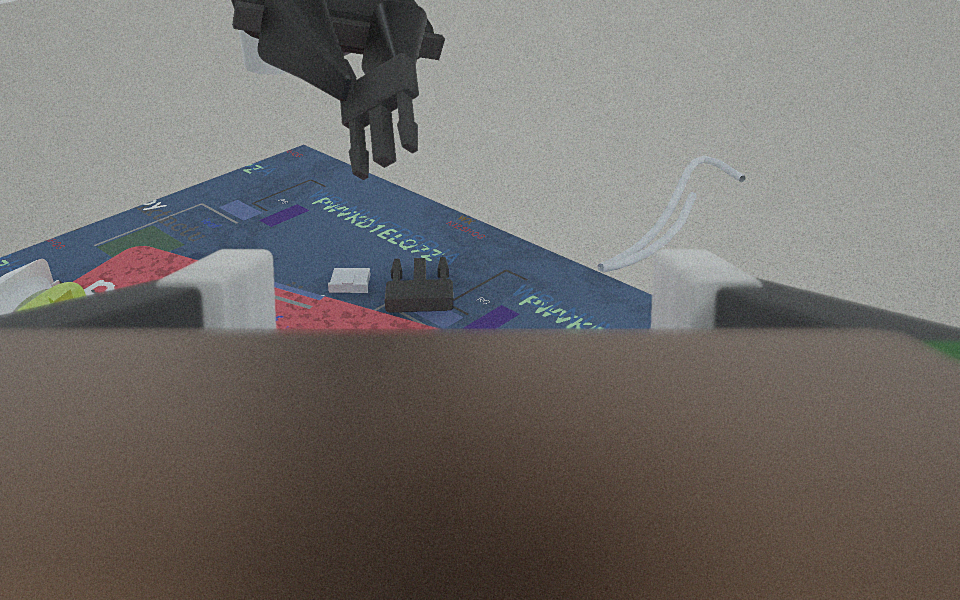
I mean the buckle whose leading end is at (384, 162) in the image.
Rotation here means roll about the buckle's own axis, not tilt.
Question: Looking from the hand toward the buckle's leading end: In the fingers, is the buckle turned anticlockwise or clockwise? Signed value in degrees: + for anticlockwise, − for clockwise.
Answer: 31

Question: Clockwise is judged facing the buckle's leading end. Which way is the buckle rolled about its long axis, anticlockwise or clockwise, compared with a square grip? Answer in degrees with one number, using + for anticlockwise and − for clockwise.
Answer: -31

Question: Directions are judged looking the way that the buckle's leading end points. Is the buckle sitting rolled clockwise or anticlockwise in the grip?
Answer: anticlockwise
